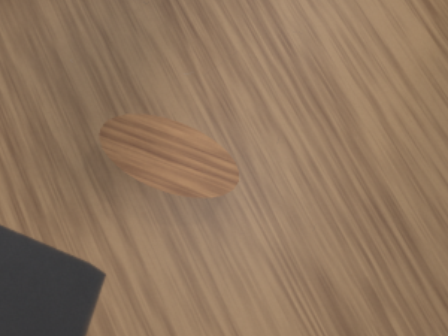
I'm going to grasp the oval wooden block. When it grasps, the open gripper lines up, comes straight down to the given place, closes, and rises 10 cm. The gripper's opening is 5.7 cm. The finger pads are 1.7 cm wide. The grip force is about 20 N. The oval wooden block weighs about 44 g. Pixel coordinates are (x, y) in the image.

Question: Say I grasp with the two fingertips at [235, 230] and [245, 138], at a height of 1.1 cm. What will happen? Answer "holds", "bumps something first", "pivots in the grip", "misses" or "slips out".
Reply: slips out
